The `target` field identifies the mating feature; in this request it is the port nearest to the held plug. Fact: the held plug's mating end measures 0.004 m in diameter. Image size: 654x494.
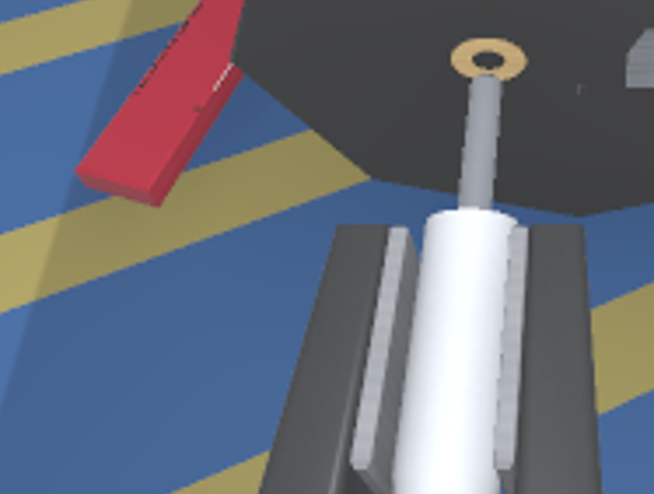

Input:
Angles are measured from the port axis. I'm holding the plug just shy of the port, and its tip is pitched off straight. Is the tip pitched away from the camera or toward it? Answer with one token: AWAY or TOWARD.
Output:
TOWARD
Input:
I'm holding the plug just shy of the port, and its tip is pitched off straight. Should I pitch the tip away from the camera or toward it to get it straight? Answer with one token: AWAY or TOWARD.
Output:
AWAY
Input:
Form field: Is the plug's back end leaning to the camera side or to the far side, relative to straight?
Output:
The back end leans 6° to the far side.
